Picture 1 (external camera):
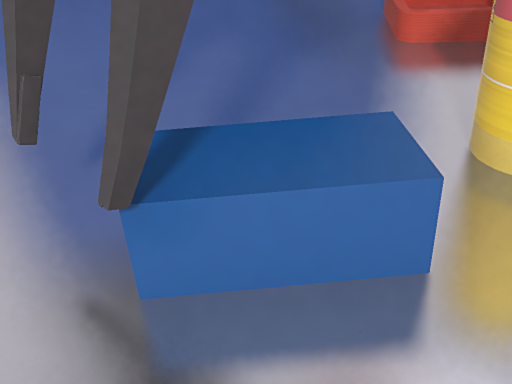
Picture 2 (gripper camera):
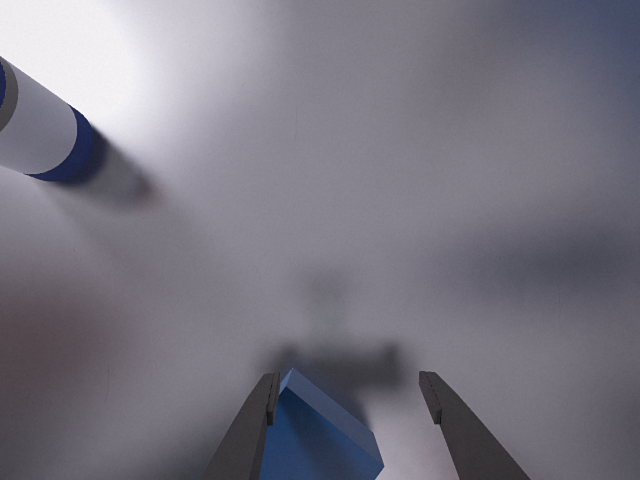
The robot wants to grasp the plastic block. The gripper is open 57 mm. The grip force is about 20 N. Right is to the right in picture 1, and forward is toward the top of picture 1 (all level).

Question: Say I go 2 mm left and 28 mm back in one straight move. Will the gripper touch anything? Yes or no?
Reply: No
